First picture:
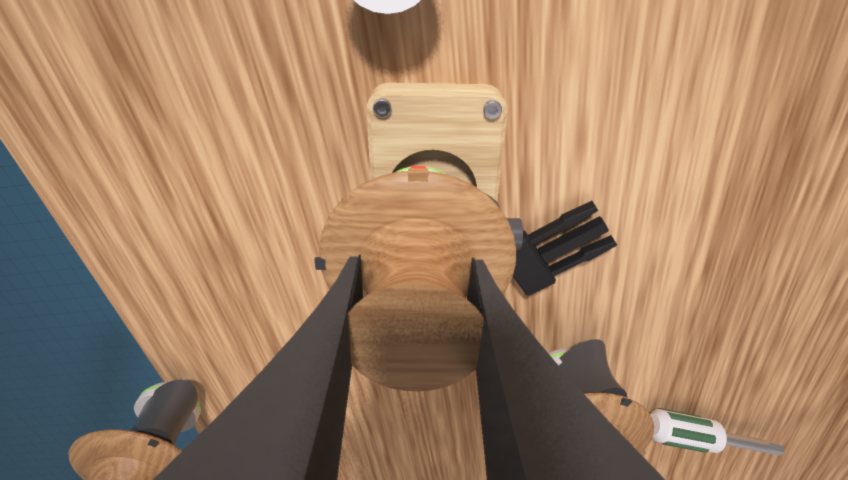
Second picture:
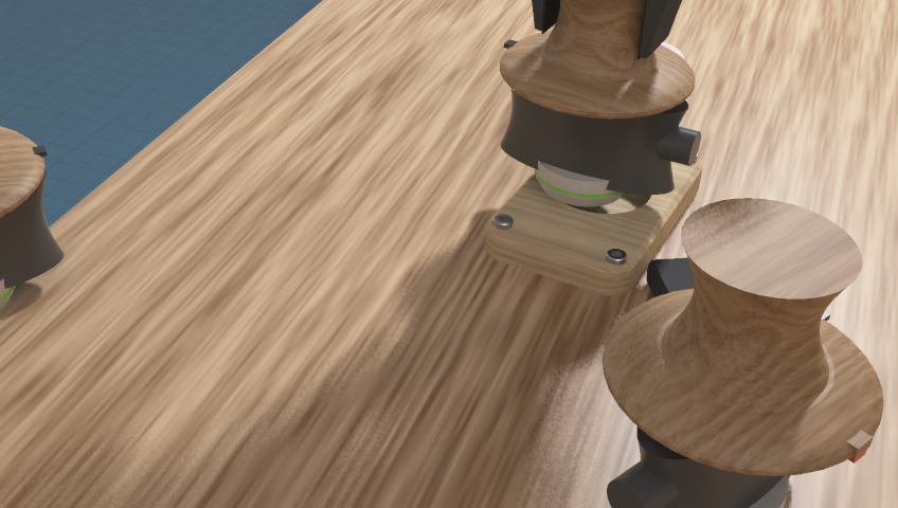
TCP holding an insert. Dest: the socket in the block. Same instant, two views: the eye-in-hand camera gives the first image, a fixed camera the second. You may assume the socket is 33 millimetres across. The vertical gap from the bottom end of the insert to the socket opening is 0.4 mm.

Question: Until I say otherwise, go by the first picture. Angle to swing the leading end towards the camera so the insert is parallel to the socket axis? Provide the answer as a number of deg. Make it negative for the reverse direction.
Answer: 1.3
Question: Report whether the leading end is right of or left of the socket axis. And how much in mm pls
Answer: Left, 4.7 mm
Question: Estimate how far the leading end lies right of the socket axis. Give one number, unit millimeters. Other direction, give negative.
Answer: -4.7
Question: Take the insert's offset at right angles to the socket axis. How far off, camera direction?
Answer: 3.5 mm too far from the camera.
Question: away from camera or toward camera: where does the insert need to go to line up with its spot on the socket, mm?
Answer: toward camera, 3.5 mm
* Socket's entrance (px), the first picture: [432, 192]
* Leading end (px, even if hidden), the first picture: [419, 200]
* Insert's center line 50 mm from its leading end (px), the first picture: [416, 283]
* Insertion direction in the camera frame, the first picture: [0.01, -0.55, 0.84]
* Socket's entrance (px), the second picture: [600, 185]
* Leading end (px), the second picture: [582, 185]
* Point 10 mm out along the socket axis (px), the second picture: [603, 158]
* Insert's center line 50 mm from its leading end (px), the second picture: [600, 37]
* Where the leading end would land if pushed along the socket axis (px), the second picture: [582, 186]
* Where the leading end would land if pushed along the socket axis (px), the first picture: [419, 200]
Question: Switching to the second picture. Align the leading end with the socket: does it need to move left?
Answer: No
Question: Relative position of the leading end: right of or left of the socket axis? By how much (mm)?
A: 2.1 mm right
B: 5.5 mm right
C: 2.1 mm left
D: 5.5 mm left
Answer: D
